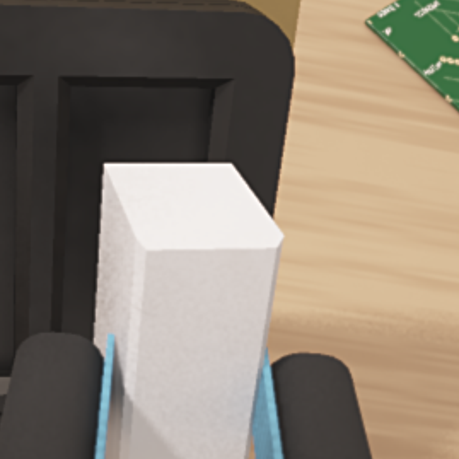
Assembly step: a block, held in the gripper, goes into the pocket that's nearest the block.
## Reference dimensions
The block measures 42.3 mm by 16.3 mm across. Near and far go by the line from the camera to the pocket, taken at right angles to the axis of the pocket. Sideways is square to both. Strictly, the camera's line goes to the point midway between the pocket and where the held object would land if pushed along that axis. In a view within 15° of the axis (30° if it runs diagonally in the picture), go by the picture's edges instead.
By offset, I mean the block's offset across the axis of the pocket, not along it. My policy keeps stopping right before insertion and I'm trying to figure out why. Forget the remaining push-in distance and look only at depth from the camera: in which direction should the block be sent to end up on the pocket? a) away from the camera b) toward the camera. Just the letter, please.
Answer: b
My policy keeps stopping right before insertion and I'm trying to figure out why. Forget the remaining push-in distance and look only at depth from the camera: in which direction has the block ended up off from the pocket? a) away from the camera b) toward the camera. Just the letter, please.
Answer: a
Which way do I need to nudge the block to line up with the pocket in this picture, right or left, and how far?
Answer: Right, 1.1 mm
